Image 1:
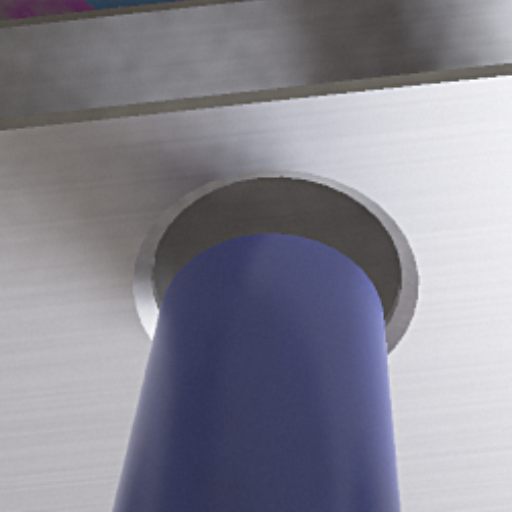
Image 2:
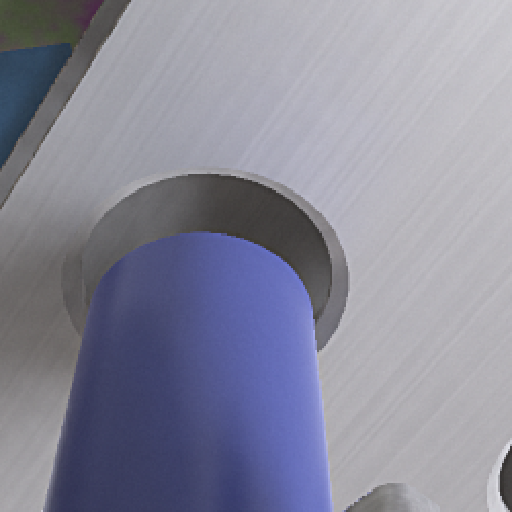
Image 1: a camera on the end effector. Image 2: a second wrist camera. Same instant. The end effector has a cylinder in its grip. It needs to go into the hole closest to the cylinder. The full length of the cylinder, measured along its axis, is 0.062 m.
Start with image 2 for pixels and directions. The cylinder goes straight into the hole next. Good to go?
Yes. It's lined up and straight, so guide it straight in.
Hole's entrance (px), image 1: (276, 290)
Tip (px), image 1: (271, 325)
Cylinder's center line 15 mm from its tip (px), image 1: (263, 442)
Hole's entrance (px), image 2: (206, 288)
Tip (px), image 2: (201, 324)
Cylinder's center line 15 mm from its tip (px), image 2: (194, 442)
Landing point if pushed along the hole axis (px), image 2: (203, 288)
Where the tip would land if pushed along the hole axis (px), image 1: (274, 289)
